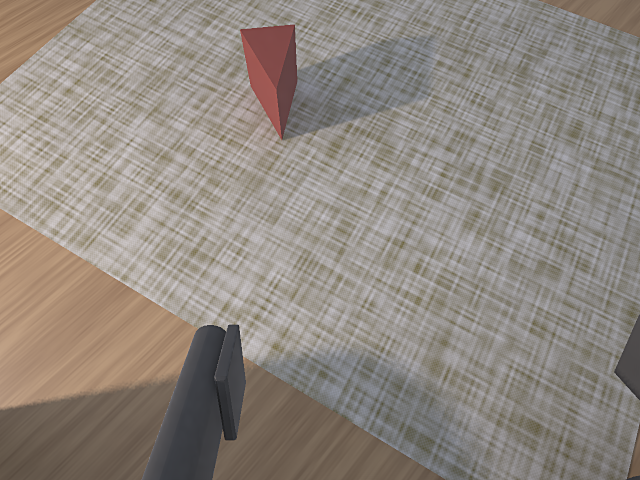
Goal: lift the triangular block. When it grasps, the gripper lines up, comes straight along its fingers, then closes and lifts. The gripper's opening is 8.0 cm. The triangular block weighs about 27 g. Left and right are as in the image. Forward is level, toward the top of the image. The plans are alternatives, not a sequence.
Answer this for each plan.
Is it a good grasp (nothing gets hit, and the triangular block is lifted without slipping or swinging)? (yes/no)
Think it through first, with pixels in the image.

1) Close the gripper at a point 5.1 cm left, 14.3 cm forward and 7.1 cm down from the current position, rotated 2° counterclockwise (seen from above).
Open fingertips: [183, 80] and [342, 75]
Their height above the table: 4.9 cm
Way in: clear.
Between the pads: nothing. They close 0.3 cm short of it.
Answer: no

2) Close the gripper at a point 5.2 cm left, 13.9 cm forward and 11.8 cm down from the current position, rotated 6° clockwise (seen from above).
Open fingertips: [205, 137] and [336, 146]
Their height above the table: 0.2 cm
Way in: a finger hits the table at [194, 151].
Answer: no

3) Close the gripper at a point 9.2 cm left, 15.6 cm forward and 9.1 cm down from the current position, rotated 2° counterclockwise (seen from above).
Open fingertips: [123, 87] and [267, 82]
Their height above the table: 3.0 cm
Way in: a finger hits the triangular block at [276, 89].
Answer: no

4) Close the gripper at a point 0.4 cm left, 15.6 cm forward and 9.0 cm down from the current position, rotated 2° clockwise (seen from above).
Open fingertips: [281, 85] and [423, 88]
Their height above the table: 3.0 cm
Way in: a finger hits the triangular block at [276, 89].
Answer: no
